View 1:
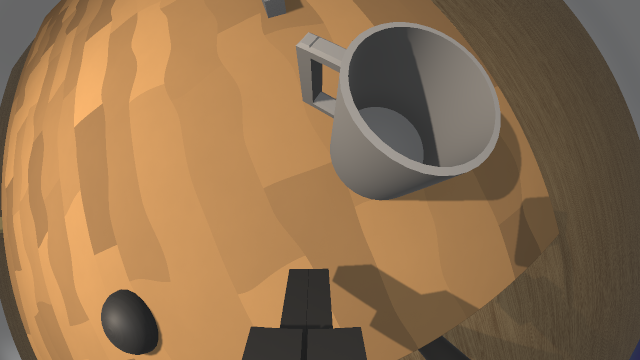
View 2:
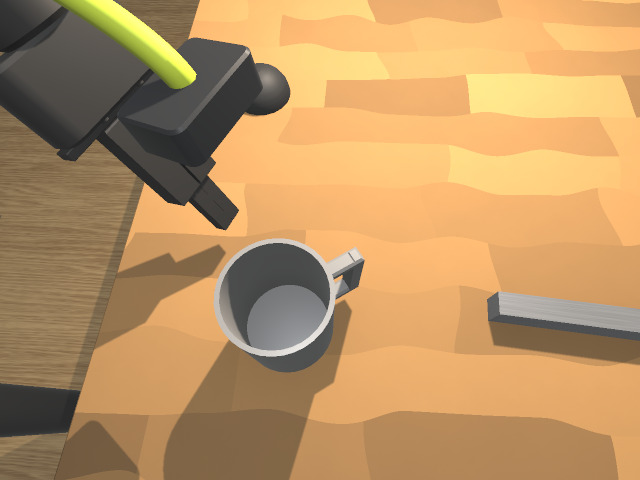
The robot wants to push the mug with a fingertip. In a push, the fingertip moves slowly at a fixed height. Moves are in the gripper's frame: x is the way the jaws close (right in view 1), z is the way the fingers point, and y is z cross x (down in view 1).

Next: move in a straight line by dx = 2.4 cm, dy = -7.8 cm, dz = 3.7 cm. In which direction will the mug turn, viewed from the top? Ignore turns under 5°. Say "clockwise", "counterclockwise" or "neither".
clockwise

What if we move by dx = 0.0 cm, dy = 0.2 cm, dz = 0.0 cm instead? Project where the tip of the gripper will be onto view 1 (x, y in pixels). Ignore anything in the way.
[309, 278]

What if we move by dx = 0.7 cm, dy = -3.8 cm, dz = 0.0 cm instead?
[319, 217]

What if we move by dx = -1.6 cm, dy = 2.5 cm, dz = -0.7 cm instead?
[284, 311]

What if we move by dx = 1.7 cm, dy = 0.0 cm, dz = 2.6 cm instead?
[335, 252]
